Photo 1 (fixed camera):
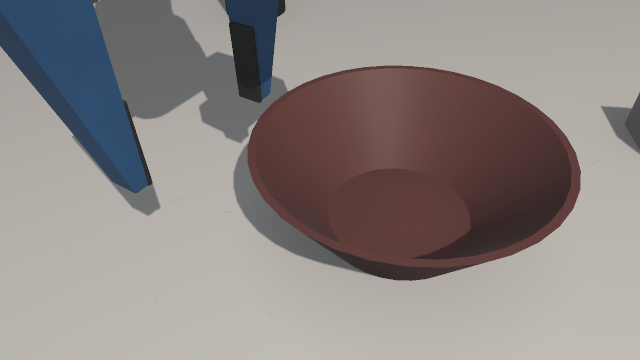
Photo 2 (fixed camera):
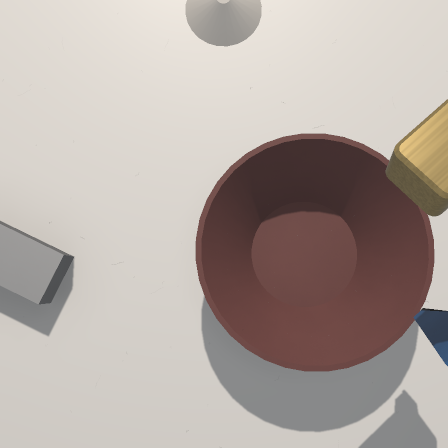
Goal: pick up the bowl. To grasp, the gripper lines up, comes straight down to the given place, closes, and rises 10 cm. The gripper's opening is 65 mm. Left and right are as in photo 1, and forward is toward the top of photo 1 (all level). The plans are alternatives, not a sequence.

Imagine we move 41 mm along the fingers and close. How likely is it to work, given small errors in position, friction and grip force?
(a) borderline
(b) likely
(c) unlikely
c

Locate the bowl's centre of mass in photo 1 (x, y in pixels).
[401, 187]

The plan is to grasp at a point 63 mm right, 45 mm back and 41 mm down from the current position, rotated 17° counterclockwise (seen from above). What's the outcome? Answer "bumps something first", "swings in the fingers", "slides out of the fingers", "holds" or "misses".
swings in the fingers

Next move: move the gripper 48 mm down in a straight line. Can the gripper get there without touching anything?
No

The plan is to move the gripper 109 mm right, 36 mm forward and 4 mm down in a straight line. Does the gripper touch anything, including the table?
No
